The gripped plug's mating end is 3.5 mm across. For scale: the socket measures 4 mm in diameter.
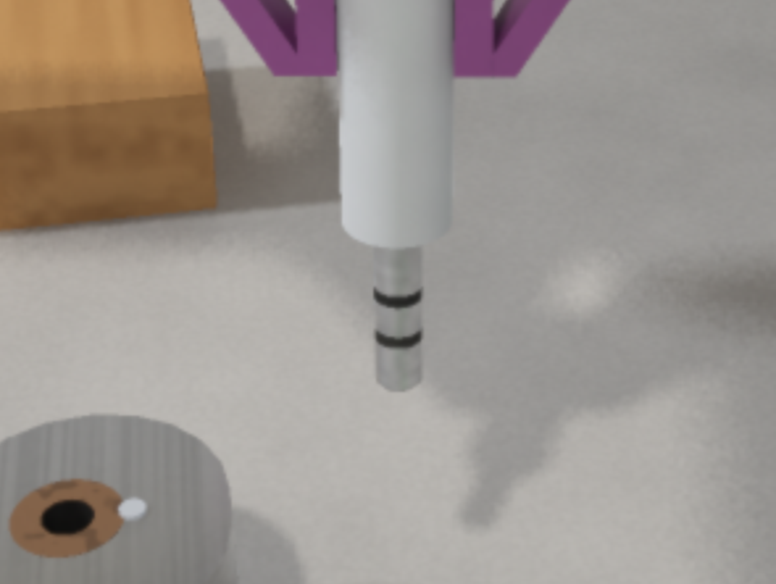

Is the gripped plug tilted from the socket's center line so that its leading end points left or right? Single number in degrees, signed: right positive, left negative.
0

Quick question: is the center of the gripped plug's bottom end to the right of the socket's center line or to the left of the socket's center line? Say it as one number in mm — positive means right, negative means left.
25.2

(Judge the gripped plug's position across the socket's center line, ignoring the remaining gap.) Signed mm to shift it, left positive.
25.2 mm

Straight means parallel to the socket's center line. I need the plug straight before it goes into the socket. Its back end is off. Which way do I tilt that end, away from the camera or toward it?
Toward the camera.

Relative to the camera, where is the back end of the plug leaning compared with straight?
Away from the camera

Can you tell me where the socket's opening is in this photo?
(67,517)

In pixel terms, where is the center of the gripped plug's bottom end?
(399,382)

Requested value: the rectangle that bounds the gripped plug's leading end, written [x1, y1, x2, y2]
[382, 373, 415, 392]

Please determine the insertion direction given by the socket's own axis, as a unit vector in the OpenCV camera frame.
[-0.02, 0.83, 0.55]

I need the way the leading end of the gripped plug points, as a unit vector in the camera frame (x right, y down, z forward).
[-0.02, 0.86, 0.51]

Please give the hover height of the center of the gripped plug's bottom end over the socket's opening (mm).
9.9

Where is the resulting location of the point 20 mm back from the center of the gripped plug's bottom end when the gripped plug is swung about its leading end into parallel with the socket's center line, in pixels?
(396,151)

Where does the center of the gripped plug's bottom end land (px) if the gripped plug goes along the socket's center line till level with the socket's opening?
(400,482)
